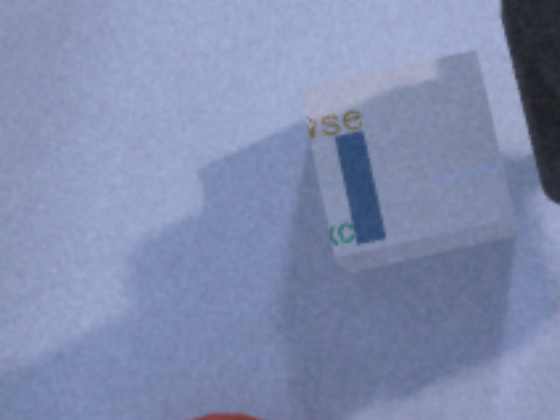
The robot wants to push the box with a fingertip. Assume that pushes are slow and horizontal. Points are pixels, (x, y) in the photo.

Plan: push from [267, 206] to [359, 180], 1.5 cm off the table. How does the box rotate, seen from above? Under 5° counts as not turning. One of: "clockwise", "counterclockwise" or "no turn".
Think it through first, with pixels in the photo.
In the photo, it goes mostly right.
The center of mass is at [410, 163].
The push's line passes through the center of mass.
Pushing right, through the center of mass, slides it with almost no turn.
Answer: no turn
